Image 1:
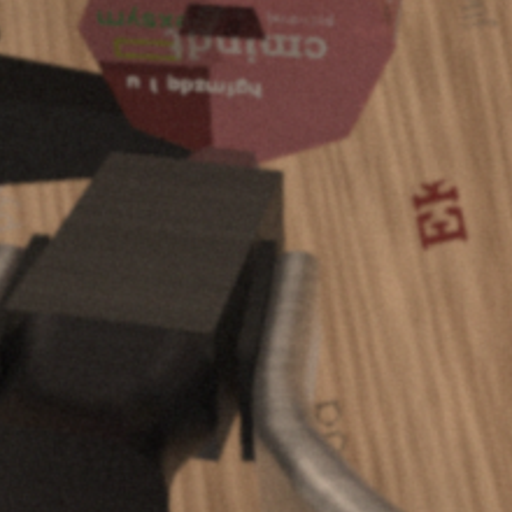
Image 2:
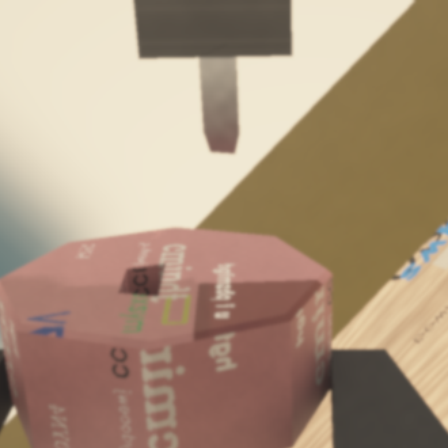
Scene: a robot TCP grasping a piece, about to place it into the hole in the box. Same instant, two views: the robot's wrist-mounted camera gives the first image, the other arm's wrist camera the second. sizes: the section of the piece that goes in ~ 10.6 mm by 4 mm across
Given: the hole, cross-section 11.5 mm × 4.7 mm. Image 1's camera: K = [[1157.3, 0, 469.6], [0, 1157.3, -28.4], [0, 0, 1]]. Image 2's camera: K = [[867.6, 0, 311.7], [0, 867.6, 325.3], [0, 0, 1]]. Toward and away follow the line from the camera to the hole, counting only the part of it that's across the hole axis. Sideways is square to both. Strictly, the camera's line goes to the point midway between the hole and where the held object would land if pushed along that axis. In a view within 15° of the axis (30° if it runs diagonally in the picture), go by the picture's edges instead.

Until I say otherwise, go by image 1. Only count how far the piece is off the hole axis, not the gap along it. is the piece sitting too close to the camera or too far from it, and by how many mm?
too far from the camera, 8.1 mm
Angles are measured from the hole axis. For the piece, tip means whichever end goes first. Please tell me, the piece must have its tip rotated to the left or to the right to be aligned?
To the left.
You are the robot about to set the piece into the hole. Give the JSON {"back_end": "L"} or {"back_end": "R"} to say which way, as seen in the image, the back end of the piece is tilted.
{"back_end": "L"}
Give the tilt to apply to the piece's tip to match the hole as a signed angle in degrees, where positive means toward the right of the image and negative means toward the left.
-5°
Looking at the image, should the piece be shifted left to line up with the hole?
Yes
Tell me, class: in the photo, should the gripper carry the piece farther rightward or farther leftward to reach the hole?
It should carry it farther leftward.
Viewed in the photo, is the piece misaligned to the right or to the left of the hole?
Right
